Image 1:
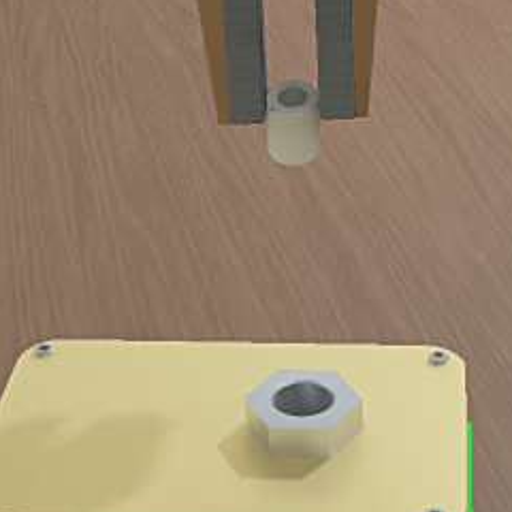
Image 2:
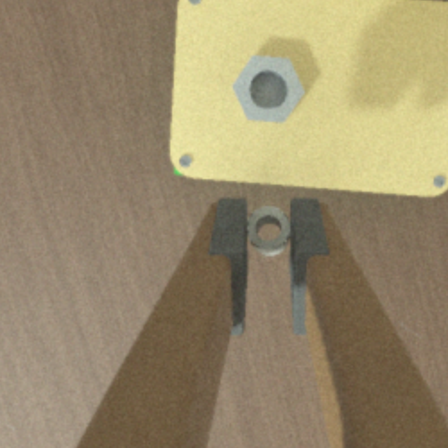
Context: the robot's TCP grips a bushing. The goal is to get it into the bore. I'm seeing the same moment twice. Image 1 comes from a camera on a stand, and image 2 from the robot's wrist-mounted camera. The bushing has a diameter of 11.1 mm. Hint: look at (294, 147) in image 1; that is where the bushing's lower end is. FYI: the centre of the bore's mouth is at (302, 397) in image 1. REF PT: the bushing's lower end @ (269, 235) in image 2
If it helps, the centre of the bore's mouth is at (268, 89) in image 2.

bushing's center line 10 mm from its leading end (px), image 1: (292, 112)
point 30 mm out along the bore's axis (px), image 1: (295, 268)
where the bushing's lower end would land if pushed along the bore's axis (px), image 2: (269, 214)

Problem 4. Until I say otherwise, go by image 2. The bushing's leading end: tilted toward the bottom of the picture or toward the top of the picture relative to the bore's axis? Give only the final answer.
down

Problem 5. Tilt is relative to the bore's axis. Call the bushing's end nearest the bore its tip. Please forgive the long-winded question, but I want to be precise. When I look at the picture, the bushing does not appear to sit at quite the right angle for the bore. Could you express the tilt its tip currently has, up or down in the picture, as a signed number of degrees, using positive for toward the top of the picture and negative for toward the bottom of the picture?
-18°

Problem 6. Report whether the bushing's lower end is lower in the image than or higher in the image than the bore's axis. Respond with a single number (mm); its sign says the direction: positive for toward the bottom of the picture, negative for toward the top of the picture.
41

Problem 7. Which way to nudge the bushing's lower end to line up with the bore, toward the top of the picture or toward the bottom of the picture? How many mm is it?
41 mm up
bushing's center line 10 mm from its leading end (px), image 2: (268, 230)
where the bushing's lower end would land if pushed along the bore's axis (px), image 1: (301, 293)
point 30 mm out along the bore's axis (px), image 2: (268, 83)

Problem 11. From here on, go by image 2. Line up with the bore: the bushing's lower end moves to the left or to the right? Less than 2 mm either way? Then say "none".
none

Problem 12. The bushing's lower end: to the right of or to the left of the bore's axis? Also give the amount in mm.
0 mm
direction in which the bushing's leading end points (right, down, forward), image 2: [0.03, 0.16, 0.99]

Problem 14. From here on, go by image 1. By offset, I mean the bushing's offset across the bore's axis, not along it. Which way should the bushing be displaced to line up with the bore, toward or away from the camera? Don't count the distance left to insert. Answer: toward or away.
toward

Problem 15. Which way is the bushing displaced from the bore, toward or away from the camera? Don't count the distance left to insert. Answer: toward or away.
away
